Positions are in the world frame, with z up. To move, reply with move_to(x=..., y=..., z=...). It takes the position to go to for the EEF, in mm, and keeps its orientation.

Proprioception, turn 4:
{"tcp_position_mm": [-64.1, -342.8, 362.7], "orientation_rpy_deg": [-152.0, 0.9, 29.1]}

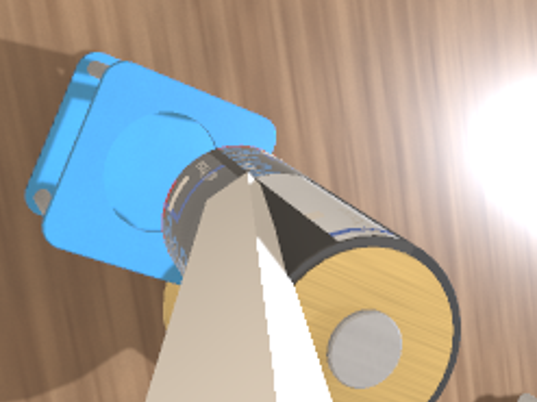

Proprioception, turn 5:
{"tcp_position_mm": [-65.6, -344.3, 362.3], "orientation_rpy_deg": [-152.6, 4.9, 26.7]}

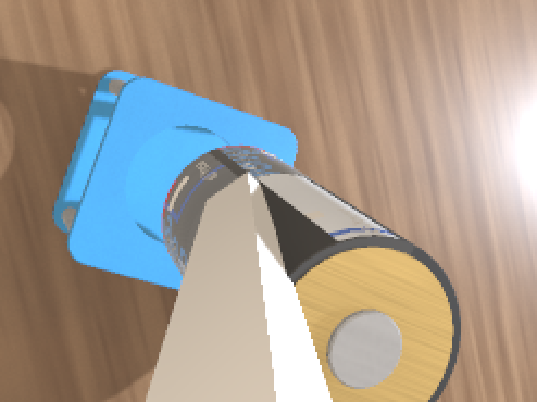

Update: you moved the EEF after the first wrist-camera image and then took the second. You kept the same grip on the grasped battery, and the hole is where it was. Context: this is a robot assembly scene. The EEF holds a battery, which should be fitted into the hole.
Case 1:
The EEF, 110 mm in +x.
move_to(x=44.4, y=-344.3, z=362.3)

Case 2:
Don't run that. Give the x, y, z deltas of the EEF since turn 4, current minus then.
[-1.5, -1.5, -0.4]

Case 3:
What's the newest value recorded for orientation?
[-152.6, 4.9, 26.7]
